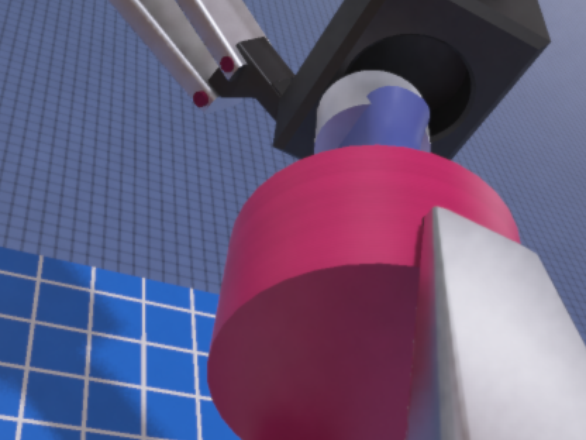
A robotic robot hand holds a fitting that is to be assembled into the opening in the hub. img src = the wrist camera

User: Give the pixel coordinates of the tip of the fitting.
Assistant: (371, 115)
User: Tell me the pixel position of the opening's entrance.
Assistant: (407, 92)
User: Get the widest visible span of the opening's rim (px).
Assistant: 126 px
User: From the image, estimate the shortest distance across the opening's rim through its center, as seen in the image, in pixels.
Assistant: 105 px
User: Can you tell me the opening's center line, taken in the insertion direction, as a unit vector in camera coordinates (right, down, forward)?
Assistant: [0.05, -0.60, 0.79]
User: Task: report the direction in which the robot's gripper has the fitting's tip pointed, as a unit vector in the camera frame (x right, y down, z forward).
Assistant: [0.05, -0.60, 0.80]
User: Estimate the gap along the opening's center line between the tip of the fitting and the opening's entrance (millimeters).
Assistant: 2 mm
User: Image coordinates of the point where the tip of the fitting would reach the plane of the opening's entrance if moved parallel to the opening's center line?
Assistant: (371, 109)
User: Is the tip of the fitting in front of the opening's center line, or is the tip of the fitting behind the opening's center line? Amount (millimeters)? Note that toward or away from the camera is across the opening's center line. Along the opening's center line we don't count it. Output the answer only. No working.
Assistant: Behind, 4 mm
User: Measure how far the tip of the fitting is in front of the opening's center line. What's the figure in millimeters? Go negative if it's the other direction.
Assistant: -4
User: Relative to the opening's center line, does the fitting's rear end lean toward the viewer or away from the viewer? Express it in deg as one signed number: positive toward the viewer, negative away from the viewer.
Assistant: 1
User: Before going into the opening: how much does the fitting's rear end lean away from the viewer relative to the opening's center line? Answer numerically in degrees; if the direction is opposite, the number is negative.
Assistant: -1
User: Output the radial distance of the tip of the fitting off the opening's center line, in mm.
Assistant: 9 mm
